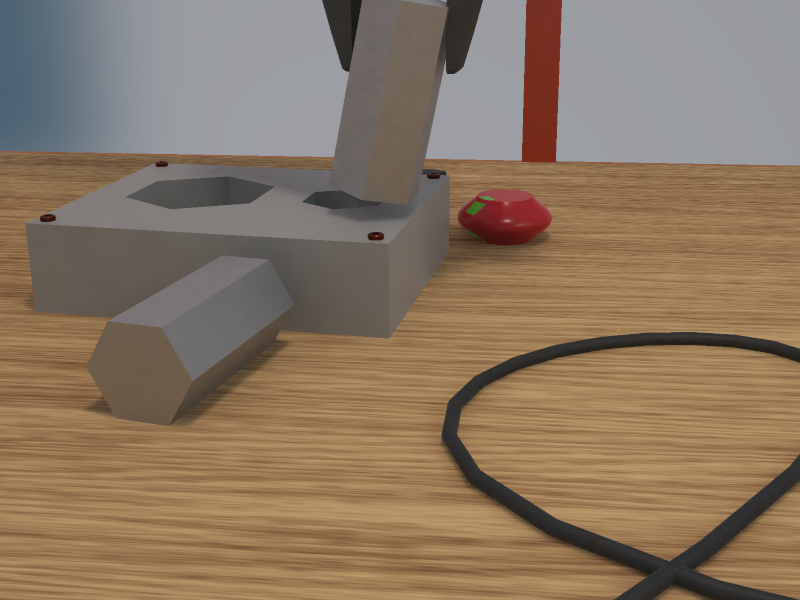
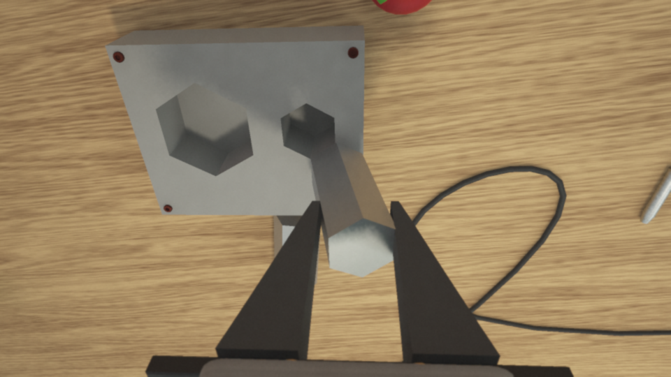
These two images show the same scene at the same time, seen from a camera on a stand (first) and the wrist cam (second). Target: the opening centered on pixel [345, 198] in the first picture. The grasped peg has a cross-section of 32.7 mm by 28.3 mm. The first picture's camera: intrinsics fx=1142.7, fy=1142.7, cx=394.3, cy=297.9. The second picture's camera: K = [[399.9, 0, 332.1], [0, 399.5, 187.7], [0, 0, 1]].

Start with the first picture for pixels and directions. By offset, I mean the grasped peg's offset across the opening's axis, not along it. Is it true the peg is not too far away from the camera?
Yes
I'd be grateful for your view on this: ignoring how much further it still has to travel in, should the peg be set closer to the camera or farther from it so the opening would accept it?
farther
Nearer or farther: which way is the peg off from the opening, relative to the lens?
Nearer
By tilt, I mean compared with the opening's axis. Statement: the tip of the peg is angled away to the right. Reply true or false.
false
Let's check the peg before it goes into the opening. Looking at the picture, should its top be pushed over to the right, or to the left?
Left
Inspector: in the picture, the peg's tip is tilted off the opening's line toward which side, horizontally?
Left
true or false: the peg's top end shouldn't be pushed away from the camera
false
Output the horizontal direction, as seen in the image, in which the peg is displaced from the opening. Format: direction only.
right
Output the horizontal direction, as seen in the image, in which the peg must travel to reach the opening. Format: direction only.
left
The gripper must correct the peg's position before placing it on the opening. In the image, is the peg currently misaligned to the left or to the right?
To the right
